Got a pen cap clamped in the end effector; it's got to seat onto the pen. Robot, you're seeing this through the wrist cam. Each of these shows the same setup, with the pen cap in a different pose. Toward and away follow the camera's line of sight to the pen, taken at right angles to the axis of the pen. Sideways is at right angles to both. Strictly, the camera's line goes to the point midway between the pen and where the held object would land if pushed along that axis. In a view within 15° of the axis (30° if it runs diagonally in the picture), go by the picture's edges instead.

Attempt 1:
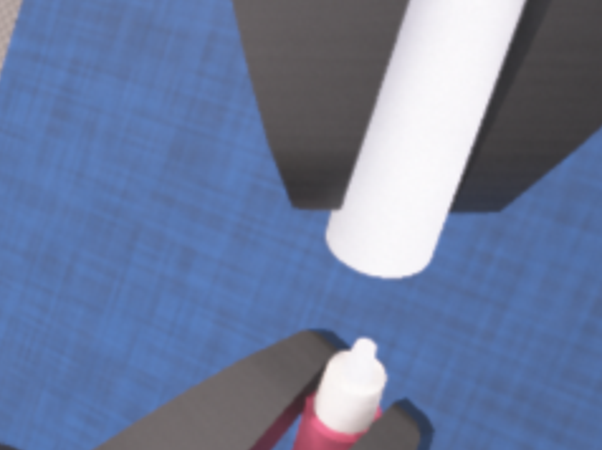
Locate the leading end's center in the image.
[377, 244]

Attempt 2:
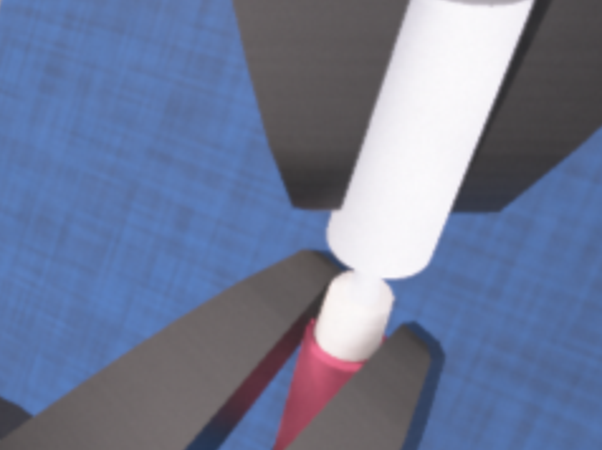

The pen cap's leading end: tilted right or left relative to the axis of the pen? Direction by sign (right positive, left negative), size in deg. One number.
0

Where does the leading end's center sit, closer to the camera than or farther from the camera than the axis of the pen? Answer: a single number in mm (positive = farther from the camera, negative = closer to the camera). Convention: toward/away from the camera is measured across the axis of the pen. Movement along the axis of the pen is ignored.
0

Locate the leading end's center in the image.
[378, 243]

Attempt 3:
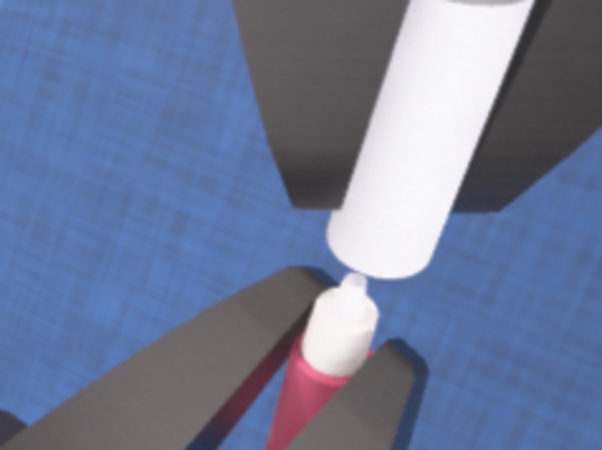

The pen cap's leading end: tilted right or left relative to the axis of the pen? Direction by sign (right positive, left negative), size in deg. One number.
0

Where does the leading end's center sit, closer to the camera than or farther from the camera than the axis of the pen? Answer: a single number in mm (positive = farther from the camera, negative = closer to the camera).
1

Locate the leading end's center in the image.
[378, 243]

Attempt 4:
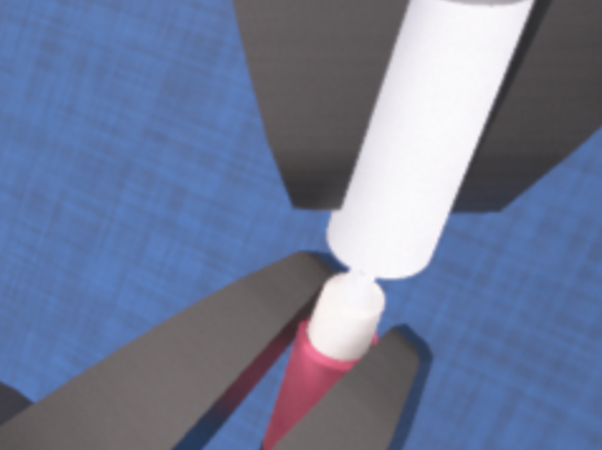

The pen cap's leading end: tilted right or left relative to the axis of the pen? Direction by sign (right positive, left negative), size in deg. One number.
2

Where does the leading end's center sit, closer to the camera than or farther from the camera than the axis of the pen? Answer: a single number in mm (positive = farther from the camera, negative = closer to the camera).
-1

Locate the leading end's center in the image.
[378, 243]

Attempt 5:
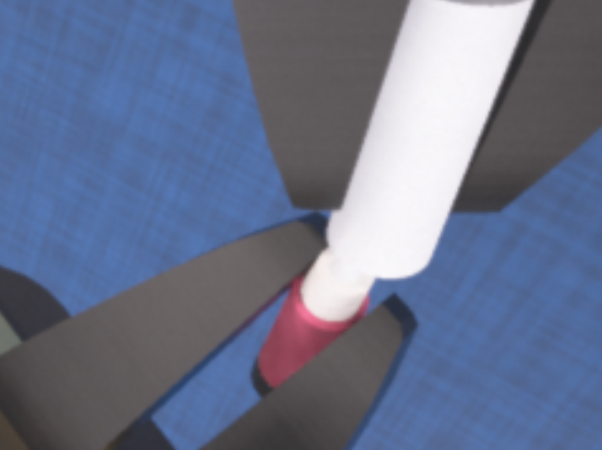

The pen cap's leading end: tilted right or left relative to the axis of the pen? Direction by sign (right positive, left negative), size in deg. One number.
10

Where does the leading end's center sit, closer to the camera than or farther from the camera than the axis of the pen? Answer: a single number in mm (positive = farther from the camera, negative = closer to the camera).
-2

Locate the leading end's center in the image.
[378, 243]

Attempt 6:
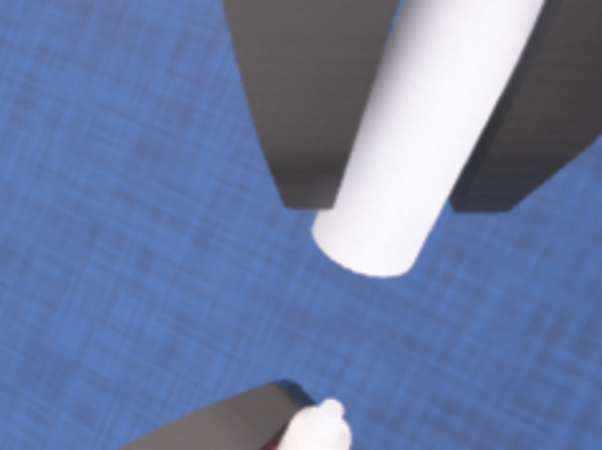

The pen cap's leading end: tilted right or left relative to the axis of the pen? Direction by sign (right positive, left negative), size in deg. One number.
-1

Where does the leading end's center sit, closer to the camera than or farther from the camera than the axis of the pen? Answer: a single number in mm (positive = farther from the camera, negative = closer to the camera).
9

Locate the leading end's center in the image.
[361, 244]

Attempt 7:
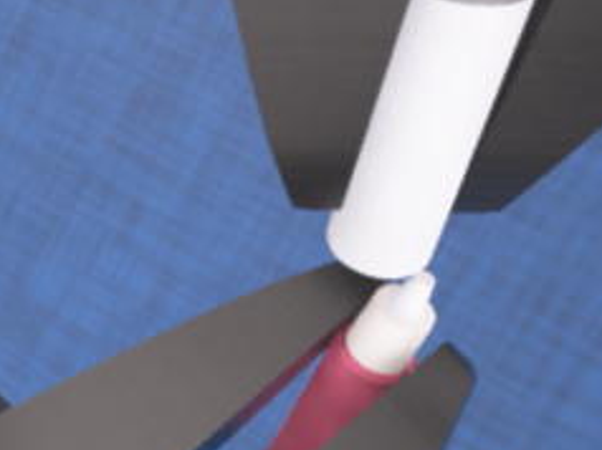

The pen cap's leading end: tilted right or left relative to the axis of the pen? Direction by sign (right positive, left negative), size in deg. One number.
9

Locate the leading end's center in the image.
[378, 243]
